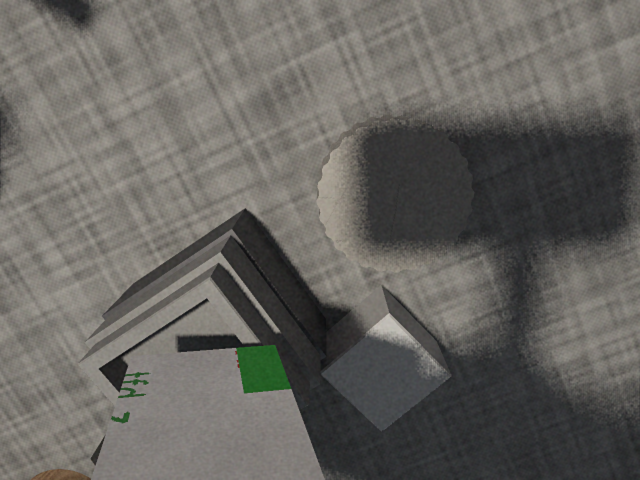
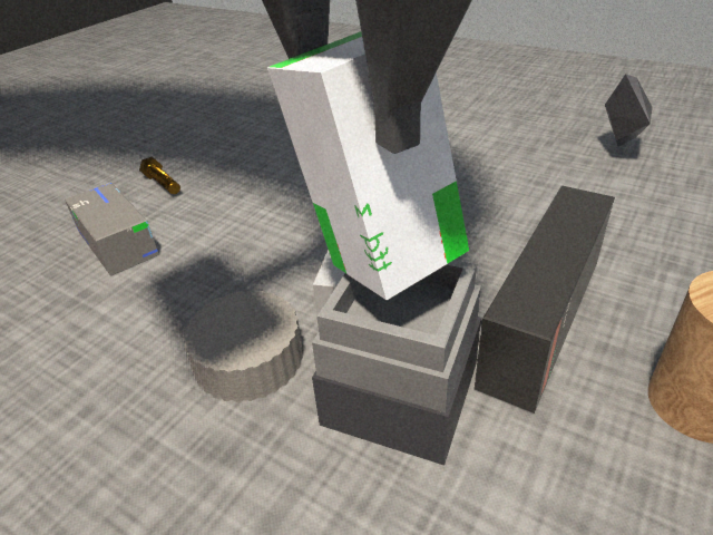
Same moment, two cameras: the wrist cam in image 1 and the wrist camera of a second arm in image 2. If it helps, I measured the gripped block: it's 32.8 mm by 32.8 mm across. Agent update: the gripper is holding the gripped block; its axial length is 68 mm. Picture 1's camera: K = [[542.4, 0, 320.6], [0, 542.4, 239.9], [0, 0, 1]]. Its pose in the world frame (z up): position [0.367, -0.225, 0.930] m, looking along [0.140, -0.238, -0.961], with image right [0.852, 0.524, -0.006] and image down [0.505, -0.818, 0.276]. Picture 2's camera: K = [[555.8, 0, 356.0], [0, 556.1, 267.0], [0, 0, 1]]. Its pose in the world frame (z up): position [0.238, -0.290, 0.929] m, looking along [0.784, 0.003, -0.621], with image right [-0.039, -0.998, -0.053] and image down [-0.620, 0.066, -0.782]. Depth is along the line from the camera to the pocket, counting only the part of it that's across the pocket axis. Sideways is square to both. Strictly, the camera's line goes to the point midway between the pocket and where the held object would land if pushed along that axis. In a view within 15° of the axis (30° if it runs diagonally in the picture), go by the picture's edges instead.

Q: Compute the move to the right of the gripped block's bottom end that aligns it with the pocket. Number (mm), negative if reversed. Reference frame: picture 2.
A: 0.4

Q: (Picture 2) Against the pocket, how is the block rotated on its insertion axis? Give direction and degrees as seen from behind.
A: Clockwise 35°

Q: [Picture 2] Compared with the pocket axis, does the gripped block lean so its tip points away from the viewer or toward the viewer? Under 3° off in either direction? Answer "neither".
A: Toward

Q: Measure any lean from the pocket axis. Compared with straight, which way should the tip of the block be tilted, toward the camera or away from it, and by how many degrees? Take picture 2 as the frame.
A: Away from the camera, 7°

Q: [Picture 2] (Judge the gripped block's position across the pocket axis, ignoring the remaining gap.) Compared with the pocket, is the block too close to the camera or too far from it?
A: Too far

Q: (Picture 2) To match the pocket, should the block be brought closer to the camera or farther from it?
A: Closer

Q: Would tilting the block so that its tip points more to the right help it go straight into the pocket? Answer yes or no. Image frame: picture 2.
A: no

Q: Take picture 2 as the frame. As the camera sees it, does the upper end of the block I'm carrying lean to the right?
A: No

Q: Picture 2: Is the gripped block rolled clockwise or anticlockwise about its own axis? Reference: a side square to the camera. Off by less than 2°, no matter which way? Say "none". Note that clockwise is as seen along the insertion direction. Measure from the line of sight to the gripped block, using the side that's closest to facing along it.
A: Anticlockwise
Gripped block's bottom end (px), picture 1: (207, 415)
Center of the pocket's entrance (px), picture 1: (193, 385)
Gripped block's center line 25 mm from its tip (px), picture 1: (209, 476)
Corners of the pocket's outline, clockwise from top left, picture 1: (98, 368), (206, 298), (288, 401), (182, 464)
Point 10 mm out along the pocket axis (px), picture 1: (184, 408)
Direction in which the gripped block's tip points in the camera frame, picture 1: [-0.21, -0.17, 0.96]
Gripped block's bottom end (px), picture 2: (398, 258)
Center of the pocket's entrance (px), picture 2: (400, 288)
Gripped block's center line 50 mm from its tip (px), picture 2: (360, 112)
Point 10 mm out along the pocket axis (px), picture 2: (400, 264)
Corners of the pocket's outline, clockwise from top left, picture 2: (370, 249), (463, 268), (435, 335), (332, 310)
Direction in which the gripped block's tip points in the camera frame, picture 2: [0.26, 0.83, 0.50]
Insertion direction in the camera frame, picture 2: [0.05, 0.78, 0.62]
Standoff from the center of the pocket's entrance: 7.9 mm
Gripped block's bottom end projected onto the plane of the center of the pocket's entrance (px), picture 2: (398, 276)
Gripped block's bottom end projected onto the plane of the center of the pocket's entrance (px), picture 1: (214, 396)

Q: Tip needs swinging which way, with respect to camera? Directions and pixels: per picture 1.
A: Toward the camera.

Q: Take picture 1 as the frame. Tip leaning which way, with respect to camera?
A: Away from the camera.
